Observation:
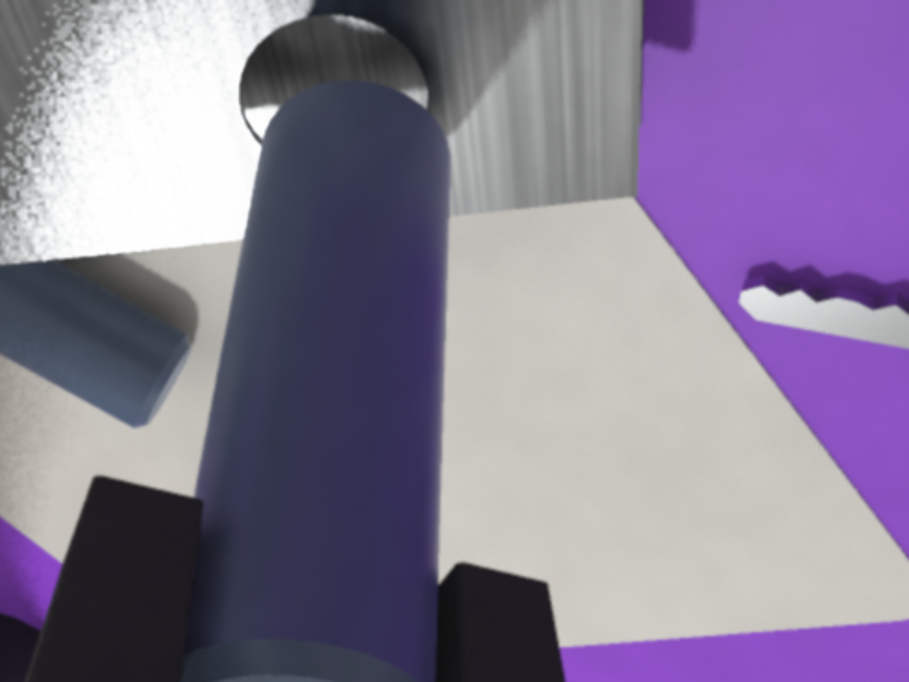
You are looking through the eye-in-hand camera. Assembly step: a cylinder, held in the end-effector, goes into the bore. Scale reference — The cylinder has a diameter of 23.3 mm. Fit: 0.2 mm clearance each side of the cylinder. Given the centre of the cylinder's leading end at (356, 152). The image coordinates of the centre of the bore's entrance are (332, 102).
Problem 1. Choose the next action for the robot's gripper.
Move the cylinder 0.3 cm to the left and 0.2 cm nearer to the camera. Then push it straight in.

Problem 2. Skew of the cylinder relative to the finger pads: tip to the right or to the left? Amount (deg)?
Right, 2°

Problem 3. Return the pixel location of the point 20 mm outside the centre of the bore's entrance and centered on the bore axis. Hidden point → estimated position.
(323, 205)

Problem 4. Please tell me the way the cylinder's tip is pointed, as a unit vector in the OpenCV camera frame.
[0.06, -0.79, 0.61]

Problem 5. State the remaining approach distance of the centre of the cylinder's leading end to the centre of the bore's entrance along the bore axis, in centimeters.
0.6 cm

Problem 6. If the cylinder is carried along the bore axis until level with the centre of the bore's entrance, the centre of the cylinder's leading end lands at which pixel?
(358, 121)
